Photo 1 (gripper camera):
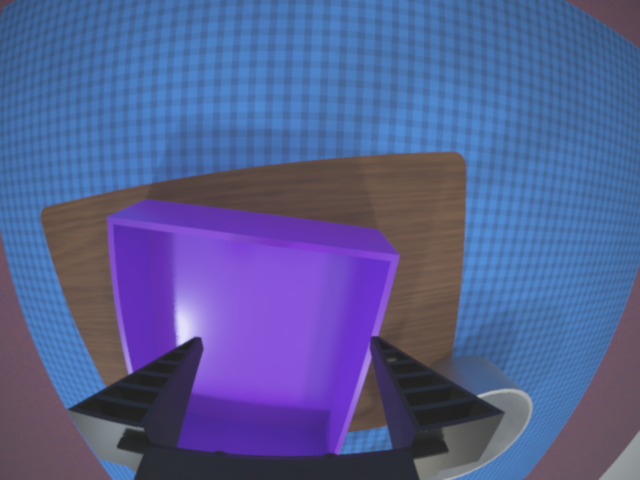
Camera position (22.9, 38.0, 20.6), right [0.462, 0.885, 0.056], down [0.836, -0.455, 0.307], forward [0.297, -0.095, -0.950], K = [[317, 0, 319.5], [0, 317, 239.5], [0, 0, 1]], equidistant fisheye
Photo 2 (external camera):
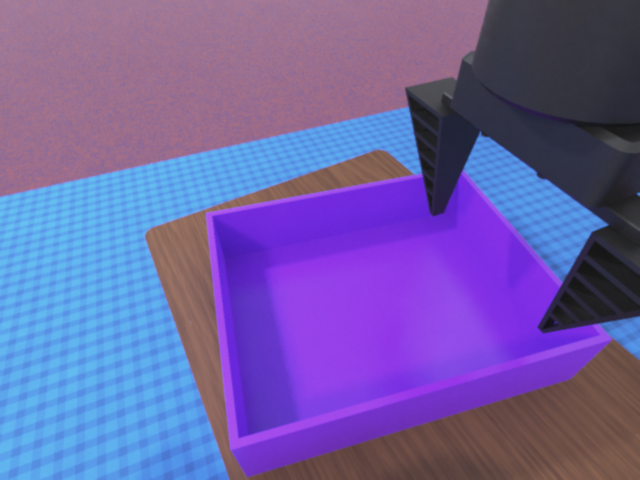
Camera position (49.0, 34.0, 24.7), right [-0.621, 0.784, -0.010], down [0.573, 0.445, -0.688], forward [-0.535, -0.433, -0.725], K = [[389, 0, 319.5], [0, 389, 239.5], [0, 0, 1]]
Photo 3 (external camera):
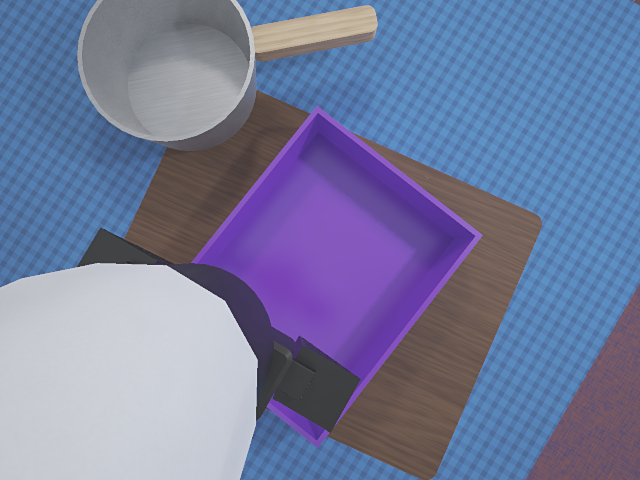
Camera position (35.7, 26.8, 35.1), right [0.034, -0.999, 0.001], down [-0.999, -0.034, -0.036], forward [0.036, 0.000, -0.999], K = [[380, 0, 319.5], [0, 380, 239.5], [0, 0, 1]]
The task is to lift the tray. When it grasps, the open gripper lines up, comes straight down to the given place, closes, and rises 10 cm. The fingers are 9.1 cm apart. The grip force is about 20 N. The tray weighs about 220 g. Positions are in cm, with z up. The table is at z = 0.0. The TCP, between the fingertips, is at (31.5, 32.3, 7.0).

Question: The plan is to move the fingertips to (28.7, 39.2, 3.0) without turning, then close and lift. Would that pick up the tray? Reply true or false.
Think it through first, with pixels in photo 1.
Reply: Open fingertips: (288, 219) and (437, 220)
Their height above the table: 3.0 cm
Way in: a finger hits the tray at (276, 239).
Answer: false
